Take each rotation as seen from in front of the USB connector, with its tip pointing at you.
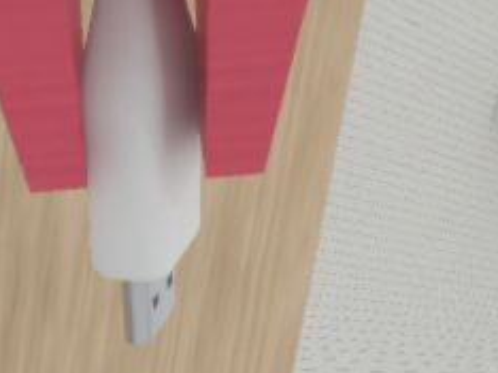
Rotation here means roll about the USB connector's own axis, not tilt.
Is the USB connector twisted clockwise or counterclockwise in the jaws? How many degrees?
counterclockwise, 21°
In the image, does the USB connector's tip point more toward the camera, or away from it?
away
